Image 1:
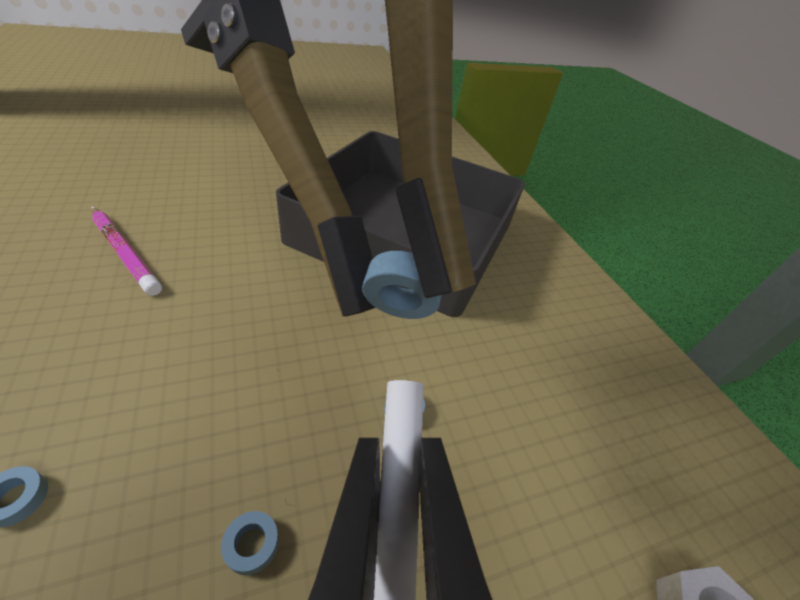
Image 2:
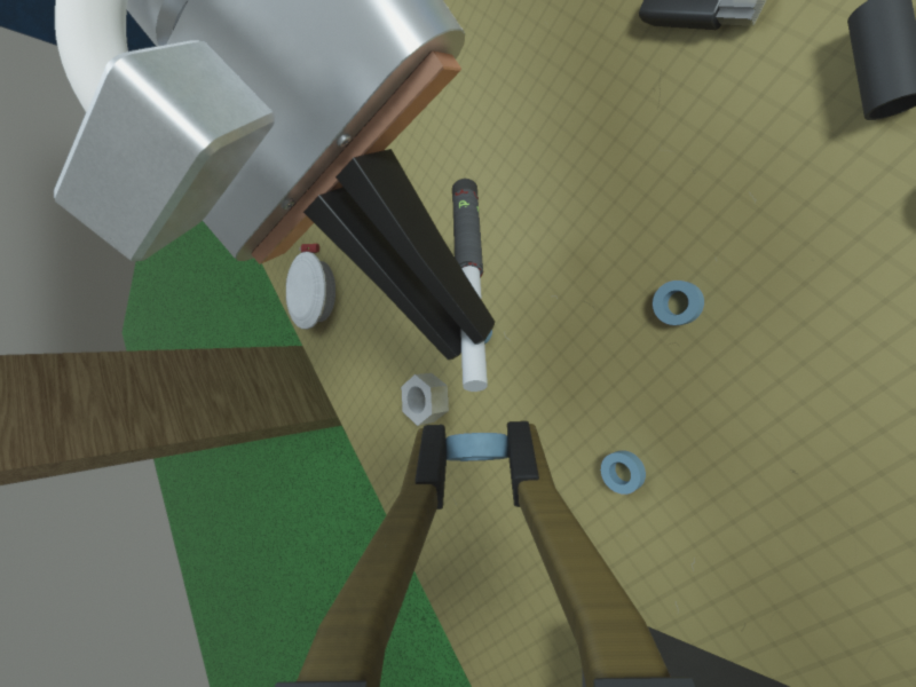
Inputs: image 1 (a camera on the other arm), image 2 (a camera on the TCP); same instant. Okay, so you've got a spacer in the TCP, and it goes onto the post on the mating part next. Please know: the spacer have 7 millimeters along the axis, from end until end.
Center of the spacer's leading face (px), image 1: (400,298)
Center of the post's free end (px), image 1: (405,384)
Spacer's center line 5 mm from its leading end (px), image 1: (404,283)
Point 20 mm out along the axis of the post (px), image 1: (409,310)
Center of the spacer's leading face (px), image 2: (476,436)
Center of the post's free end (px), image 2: (475,386)
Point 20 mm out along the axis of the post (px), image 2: (477,436)
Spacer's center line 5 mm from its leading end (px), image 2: (477,451)
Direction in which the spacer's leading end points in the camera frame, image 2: [-0.03, -0.95, 0.31]
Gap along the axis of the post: 21.9 mm
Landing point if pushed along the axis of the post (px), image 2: (473,380)
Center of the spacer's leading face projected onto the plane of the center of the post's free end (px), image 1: (394,380)
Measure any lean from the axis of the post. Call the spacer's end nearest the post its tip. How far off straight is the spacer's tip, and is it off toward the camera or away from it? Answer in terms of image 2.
14°, toward the camera
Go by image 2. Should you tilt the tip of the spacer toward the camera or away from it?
away
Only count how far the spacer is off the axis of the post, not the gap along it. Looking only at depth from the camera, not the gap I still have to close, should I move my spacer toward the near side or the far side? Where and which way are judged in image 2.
Toward the far side.
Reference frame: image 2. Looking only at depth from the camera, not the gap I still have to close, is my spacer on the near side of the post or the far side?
It's on the near side.
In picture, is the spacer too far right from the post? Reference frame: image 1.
No
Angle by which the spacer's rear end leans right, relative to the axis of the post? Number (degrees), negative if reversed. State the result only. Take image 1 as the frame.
10
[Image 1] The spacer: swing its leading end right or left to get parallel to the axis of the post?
Right
